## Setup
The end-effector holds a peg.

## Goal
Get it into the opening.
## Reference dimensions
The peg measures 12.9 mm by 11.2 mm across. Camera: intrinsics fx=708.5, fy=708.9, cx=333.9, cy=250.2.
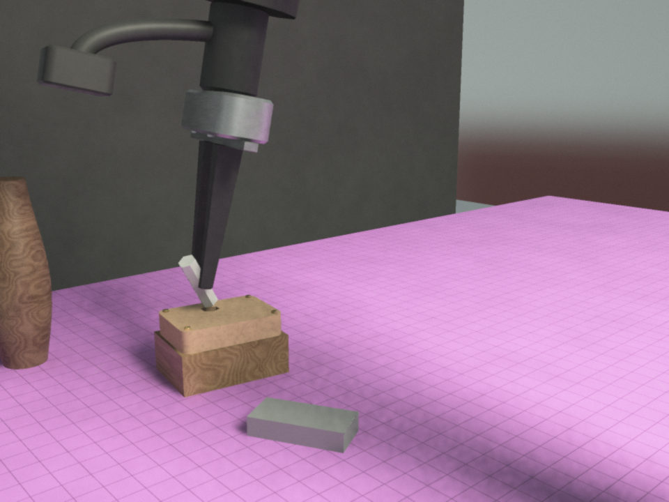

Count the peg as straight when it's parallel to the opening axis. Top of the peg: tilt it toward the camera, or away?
Away

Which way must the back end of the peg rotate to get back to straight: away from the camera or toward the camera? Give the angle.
Away from the camera, 26.8°
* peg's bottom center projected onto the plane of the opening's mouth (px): x=210, y=308

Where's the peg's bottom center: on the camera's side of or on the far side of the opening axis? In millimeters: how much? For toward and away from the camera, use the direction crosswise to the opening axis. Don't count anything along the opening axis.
Can't tell exactly from this view: probably between 7.0 mm to the camera's side and 4.0 mm to the far side. A closer look or another angle would help.
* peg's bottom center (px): x=209, y=301

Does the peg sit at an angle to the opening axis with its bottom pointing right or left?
right

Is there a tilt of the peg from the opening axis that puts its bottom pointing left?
no
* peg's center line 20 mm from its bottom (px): x=199, y=283
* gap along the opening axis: 5.7 mm
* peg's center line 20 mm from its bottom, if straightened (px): x=208, y=275
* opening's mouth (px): x=210, y=308

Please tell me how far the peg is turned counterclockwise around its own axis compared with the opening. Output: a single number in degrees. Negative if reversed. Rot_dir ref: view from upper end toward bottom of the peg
-2.9
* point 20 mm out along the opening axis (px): x=208, y=283
